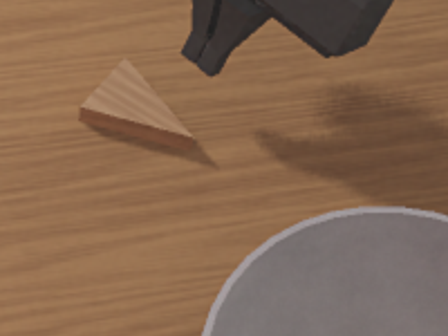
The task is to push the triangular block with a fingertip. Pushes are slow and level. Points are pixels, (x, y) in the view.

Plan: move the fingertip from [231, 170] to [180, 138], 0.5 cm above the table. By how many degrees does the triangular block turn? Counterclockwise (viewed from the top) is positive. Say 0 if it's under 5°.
0
